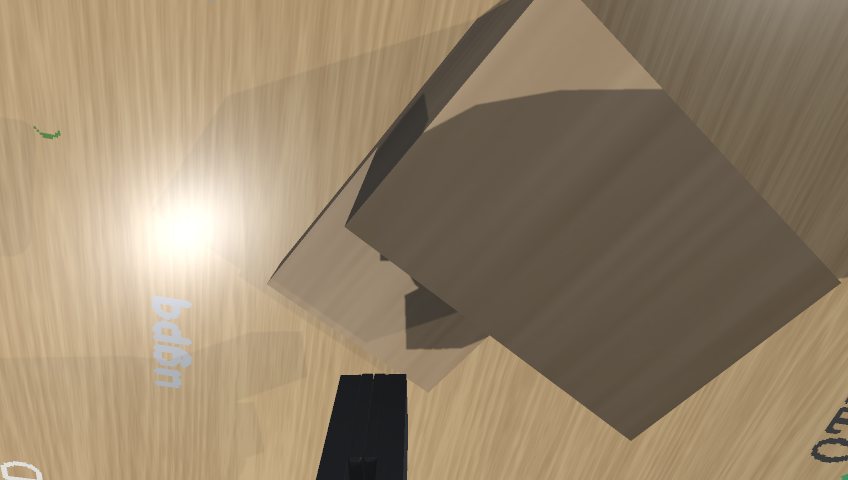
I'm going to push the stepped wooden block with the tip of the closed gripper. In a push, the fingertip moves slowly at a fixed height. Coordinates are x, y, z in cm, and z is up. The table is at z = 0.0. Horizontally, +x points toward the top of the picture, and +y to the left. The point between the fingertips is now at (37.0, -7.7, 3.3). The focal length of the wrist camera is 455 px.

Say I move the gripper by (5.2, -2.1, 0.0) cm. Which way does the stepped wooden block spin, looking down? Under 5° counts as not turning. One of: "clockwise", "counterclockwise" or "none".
clockwise

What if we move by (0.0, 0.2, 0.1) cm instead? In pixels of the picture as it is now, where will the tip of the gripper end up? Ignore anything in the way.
(365, 403)

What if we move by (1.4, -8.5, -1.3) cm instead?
(744, 311)
